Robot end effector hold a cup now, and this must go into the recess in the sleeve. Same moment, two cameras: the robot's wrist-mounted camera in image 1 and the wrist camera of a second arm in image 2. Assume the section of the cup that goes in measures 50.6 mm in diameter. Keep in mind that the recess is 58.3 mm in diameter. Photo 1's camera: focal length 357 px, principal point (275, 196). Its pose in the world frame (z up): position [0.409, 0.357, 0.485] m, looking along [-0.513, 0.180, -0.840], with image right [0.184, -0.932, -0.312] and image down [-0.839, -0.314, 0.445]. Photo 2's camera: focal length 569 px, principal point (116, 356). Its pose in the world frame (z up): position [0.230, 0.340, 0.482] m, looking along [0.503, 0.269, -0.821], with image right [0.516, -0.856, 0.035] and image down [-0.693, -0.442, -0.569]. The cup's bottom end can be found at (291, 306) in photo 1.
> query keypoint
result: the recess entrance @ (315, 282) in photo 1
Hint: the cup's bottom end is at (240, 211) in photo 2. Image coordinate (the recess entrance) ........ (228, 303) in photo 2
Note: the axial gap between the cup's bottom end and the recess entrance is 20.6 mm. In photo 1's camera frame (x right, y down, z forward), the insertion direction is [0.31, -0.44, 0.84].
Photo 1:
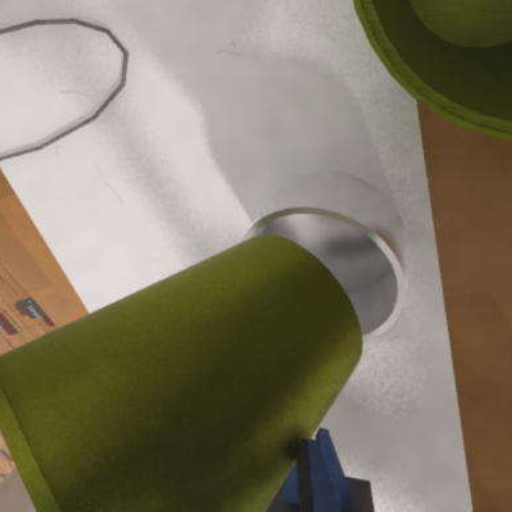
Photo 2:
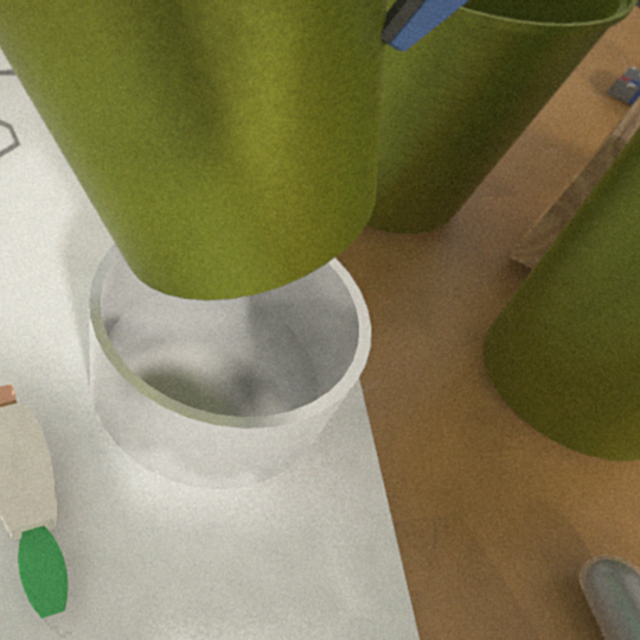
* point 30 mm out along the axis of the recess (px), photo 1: (293, 346)
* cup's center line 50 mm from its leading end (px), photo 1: (149, 428)
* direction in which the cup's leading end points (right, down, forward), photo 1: [0.67, -0.35, 0.65]
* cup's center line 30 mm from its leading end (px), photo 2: (203, 66)
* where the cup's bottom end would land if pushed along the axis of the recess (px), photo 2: (221, 280)
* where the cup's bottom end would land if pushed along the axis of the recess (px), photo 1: (307, 267)
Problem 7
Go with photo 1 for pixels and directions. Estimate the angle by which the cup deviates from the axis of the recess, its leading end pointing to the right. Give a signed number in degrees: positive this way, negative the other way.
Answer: 23
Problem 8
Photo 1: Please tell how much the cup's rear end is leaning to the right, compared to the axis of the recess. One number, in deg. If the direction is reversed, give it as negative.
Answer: -23
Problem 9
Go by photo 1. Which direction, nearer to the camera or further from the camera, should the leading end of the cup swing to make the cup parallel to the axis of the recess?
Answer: further
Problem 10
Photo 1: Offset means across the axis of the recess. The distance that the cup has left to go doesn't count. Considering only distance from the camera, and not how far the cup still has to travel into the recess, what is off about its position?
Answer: It is too close to the camera
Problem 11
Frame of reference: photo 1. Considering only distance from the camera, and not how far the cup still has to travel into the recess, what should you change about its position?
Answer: Move it farther from the camera
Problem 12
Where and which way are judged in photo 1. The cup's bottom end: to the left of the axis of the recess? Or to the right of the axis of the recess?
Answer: left
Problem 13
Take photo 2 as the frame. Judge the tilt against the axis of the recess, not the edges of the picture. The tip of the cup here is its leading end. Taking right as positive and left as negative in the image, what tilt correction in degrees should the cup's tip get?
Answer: -24°
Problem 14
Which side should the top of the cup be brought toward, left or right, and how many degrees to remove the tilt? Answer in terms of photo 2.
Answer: Right, 24°
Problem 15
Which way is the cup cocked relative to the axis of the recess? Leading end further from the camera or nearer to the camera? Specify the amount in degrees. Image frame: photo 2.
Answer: 0 deg
